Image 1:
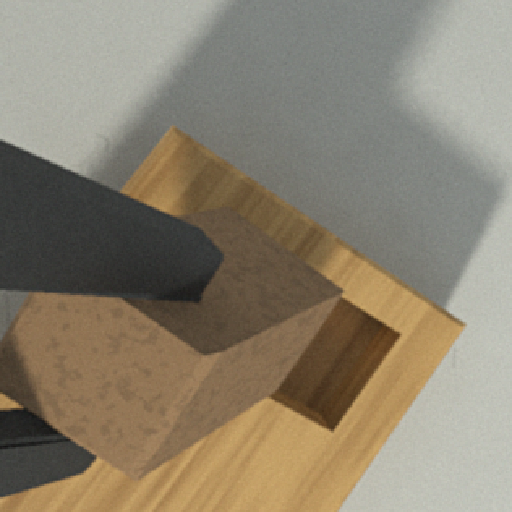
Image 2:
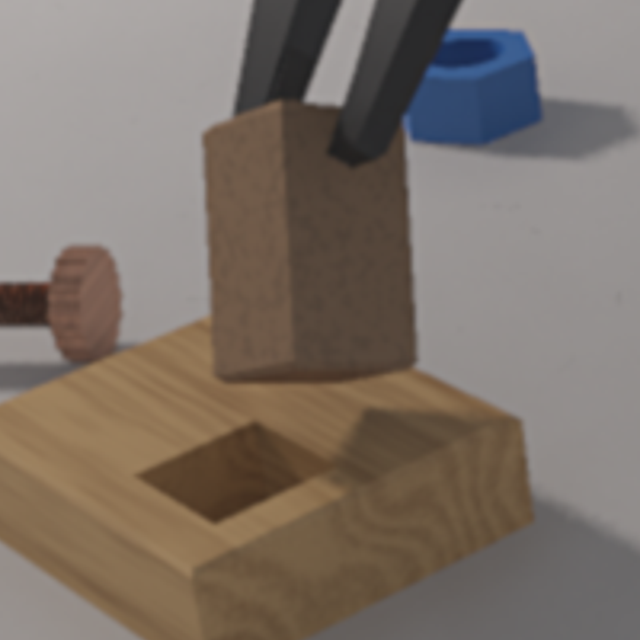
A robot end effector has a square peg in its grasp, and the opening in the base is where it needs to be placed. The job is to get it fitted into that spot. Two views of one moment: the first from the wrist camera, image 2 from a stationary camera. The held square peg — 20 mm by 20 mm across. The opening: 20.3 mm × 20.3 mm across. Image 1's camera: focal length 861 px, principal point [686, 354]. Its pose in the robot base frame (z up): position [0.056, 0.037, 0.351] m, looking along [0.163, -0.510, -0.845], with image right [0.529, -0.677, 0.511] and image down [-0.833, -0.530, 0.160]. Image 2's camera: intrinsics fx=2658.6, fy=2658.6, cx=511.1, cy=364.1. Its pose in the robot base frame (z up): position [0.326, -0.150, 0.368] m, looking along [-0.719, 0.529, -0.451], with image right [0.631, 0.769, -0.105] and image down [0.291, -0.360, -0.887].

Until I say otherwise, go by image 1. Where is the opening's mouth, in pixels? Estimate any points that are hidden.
[315, 351]
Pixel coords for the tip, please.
[256, 300]
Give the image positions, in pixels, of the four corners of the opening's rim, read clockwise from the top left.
[296, 266], [401, 334], [332, 432], [219, 370]
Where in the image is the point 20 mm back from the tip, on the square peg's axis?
[177, 332]
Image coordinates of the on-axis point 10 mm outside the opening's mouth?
[324, 361]
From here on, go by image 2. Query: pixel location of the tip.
[315, 377]
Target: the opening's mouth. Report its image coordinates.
[235, 470]
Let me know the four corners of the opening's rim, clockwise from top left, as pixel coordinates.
[132, 475], [254, 420], [339, 466], [214, 525]
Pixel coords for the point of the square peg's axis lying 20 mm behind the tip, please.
[308, 231]
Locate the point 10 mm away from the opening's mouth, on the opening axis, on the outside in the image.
[224, 406]
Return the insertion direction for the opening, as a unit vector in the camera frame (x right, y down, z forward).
[0.11, 0.89, 0.45]
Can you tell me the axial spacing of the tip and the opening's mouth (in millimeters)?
10
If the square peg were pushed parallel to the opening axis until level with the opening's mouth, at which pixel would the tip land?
[325, 440]
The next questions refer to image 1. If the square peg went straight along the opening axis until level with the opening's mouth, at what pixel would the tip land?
[251, 293]
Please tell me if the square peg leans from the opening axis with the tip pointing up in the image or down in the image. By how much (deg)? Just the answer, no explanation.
5° up
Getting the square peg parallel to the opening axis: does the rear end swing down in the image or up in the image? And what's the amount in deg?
5° up
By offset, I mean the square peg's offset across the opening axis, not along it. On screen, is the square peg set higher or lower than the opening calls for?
higher
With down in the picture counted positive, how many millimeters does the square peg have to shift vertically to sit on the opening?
10 mm
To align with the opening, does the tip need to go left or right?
right
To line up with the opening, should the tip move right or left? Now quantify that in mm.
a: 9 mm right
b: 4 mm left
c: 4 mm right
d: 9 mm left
a
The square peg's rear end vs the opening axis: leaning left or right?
left
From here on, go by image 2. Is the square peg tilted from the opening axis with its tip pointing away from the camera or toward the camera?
toward
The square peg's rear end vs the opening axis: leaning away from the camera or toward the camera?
away
